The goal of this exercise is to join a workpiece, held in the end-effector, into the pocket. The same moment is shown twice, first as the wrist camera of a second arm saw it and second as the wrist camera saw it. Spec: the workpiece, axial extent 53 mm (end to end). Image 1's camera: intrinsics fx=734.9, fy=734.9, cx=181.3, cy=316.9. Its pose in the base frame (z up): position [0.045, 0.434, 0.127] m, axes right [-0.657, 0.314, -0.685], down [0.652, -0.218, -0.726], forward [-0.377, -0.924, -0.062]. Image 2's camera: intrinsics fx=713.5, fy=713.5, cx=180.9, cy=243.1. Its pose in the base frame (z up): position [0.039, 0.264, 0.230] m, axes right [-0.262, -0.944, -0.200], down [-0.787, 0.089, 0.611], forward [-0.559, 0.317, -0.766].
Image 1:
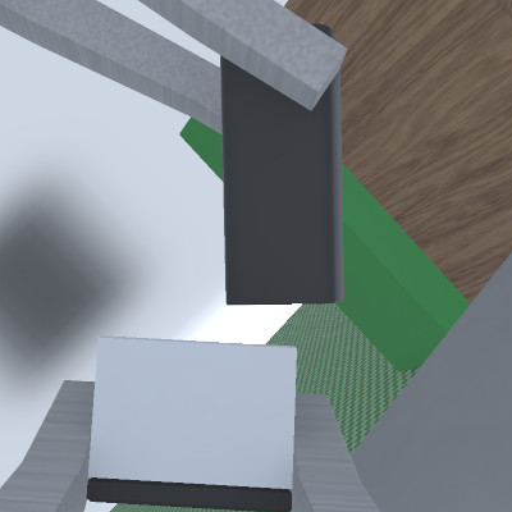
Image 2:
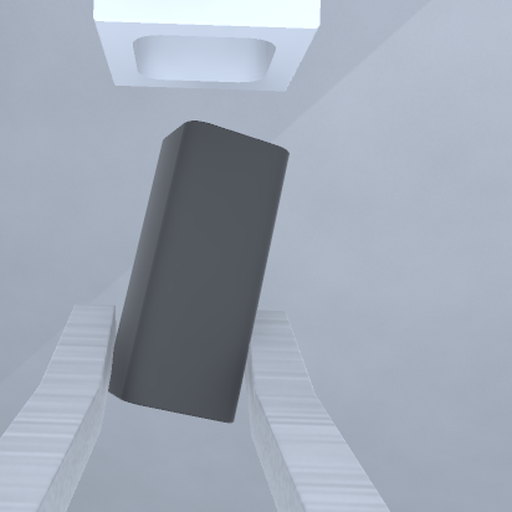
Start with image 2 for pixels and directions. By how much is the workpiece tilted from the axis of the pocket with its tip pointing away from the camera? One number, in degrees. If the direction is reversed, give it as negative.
+5
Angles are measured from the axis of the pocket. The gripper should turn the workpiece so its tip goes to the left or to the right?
So the tip goes to the left.
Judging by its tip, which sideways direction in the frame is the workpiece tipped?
Right
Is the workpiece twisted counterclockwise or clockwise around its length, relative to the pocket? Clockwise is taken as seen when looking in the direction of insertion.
Clockwise
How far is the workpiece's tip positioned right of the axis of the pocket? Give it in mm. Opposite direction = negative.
+4.5
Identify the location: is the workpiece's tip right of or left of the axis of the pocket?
Right
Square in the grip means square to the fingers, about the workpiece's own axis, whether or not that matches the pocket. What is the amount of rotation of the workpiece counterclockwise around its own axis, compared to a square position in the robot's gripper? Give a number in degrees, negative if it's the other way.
-18
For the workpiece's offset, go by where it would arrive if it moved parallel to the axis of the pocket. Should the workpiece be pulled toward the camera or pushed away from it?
pulled
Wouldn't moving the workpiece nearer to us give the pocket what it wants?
Yes
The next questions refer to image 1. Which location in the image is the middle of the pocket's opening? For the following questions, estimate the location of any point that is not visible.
[196, 350]
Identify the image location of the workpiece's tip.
[286, 303]
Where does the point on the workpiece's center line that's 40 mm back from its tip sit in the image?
[282, 109]
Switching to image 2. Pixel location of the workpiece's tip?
[224, 146]
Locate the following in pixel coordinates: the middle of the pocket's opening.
[202, 60]
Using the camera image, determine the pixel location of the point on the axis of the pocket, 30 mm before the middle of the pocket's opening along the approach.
[197, 228]
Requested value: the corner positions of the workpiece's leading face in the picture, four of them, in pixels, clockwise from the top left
[158, 142], [190, 116], [297, 151], [251, 171]
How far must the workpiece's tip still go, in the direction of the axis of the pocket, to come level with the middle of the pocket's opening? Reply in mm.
11.5 mm
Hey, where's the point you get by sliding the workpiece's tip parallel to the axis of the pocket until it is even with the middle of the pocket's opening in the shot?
[225, 90]
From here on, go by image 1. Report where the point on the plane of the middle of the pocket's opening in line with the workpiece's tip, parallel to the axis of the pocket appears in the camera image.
[284, 358]
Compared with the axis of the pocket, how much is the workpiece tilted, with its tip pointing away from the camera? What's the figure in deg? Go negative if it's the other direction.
+11
